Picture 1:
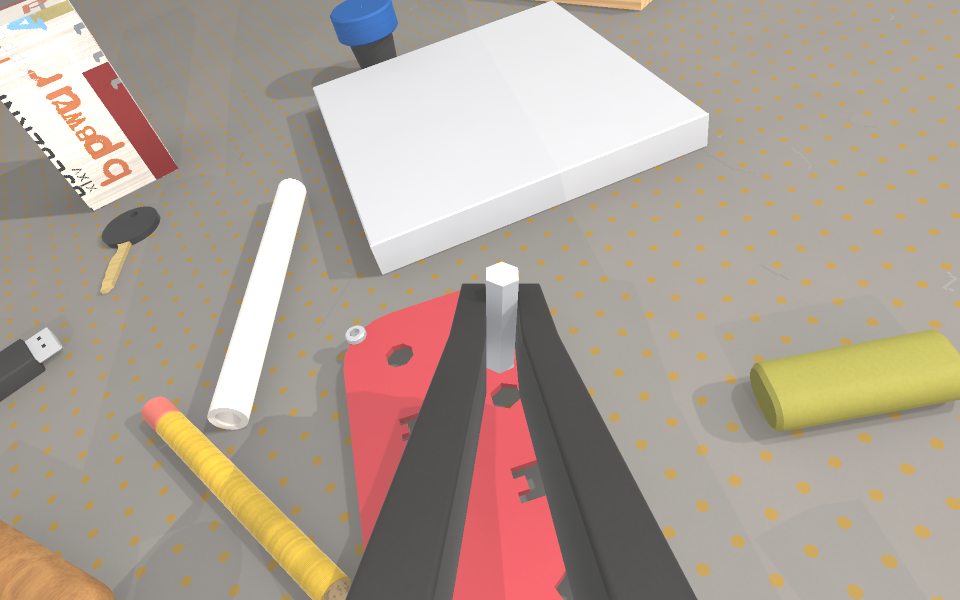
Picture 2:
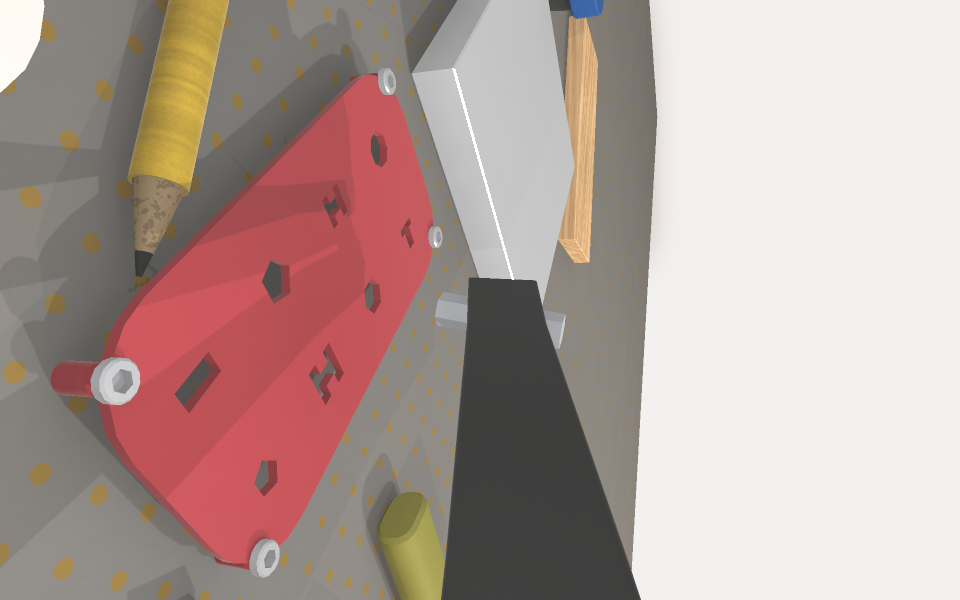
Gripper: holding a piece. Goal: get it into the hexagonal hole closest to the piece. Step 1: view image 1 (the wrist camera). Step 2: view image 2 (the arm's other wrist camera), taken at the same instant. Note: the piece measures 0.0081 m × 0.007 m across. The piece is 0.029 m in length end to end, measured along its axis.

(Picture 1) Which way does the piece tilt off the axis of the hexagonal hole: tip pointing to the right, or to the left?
Left

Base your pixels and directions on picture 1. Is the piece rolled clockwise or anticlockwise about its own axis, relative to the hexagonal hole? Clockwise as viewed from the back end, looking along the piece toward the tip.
Clockwise

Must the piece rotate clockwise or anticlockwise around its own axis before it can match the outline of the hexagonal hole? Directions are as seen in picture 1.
Anticlockwise

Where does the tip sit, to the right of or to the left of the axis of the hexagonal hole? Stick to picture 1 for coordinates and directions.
Right

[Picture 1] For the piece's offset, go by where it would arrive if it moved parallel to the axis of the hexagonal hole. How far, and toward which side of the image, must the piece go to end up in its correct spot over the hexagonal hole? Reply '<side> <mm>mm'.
left 1.1mm

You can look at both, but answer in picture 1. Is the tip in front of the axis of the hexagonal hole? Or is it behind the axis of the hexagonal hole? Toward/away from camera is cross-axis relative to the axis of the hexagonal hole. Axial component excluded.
In front

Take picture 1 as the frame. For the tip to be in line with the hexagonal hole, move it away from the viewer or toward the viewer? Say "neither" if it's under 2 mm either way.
Away
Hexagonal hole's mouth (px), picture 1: (505, 395)
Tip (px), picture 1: (499, 360)
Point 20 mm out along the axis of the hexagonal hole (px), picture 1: (491, 350)
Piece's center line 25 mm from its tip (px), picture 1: (501, 288)
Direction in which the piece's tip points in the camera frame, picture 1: [0.00, 0.71, 0.70]
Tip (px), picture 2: (440, 308)
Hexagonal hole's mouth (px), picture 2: (372, 296)
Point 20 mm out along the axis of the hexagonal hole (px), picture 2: (446, 296)
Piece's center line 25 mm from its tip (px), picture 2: (543, 327)
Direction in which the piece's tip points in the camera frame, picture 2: [-0.96, -0.17, 0.21]
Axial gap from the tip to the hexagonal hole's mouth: 0.0194 m
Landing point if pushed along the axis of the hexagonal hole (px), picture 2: (368, 307)
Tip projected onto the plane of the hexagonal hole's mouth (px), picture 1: (512, 404)
